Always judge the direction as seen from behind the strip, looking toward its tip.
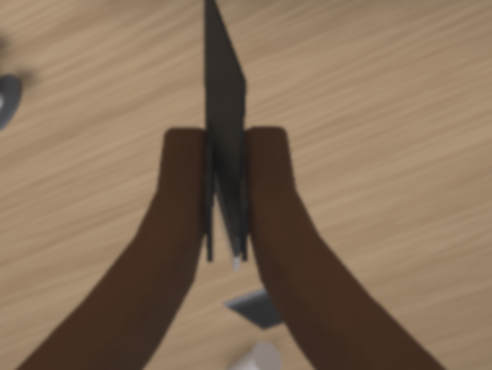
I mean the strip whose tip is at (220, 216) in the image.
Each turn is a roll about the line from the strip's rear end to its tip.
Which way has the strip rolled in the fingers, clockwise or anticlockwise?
anticlockwise
